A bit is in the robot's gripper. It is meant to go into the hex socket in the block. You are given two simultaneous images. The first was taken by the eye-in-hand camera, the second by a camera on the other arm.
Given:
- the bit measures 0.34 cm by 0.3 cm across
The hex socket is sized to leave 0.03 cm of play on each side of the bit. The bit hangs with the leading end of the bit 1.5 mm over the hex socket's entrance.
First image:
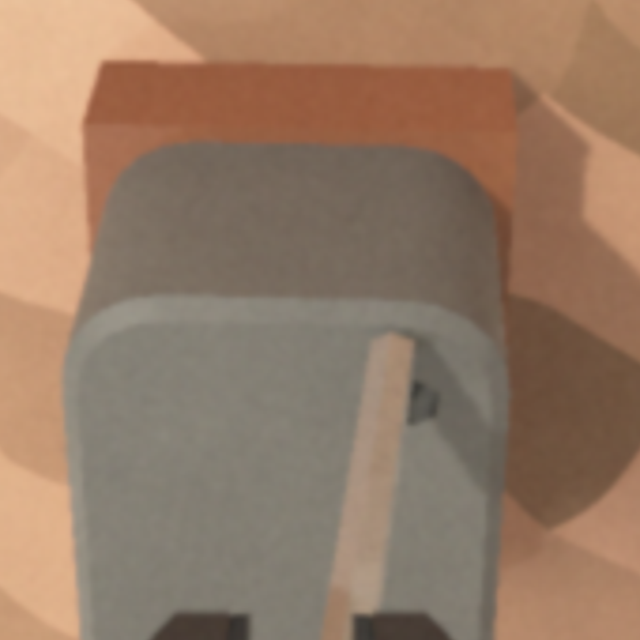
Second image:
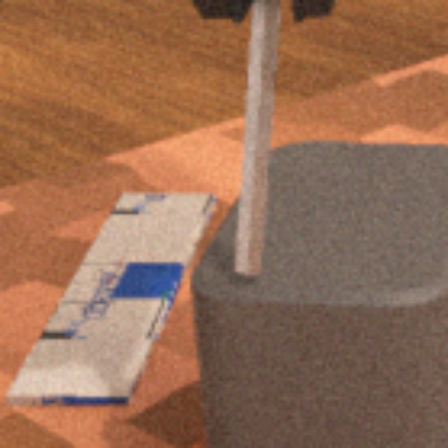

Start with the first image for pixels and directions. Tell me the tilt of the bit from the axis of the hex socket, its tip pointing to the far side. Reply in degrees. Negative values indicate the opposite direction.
-10
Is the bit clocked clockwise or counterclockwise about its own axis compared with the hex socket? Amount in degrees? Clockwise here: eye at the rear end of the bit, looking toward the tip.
6° counterclockwise
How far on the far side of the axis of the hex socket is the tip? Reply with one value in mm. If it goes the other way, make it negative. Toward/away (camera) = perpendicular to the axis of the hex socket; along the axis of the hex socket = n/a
-6
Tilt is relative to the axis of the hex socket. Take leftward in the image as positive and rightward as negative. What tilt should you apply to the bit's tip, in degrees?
6°
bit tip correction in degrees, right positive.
-6
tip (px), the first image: (393, 348)
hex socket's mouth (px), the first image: (412, 403)
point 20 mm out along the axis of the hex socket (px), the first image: (414, 589)
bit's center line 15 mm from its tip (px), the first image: (368, 510)
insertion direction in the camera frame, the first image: [0.04, -0.47, 0.88]
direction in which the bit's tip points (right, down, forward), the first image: [0.15, -0.62, 0.77]
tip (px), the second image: (248, 272)
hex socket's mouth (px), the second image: (247, 264)
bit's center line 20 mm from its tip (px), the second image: (260, 105)
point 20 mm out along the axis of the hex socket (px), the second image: (234, 107)
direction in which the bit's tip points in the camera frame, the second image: [-0.11, 0.93, 0.34]
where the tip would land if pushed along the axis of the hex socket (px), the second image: (249, 284)
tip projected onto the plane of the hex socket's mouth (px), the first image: (394, 336)
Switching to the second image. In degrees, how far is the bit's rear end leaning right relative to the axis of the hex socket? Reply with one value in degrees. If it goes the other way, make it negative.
8
